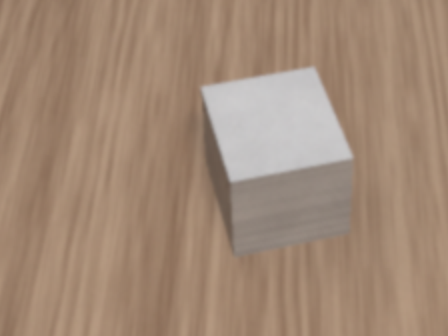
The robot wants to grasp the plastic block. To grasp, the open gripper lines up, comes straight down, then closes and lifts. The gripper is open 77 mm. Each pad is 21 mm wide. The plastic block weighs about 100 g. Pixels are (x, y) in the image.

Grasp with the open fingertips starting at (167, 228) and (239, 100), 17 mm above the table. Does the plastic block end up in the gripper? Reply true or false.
false
